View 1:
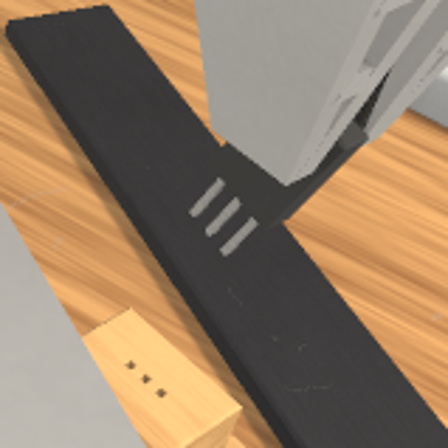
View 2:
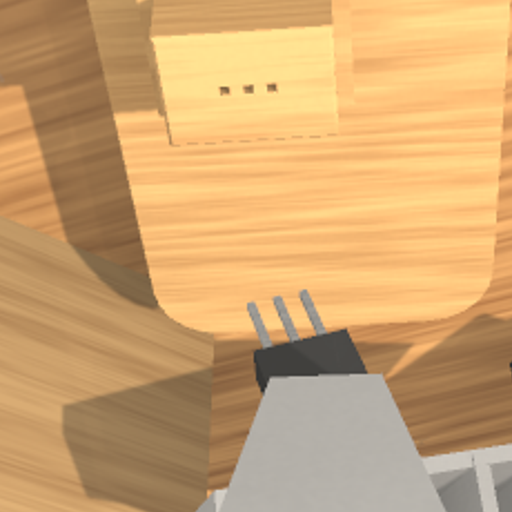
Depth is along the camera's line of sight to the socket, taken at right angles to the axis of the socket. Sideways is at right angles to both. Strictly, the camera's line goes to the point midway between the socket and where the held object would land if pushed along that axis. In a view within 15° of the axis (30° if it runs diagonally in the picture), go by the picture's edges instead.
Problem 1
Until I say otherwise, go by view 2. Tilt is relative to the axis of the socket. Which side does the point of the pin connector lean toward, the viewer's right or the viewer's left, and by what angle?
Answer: The viewer's left, 16°
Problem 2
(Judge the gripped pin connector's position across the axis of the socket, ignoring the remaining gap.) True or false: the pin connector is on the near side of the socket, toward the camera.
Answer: False
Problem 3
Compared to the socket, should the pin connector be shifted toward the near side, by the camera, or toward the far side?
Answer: Toward the near side, 2.1 mm.
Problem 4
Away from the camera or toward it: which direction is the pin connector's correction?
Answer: Toward the camera.
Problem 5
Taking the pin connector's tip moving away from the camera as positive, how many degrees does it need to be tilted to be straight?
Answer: -5°
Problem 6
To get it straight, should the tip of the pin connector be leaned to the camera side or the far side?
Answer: Lean it 5° to the camera side.
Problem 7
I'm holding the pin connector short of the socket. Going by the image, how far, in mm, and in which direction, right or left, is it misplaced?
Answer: 3.1 mm, right
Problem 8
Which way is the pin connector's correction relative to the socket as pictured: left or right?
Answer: Left
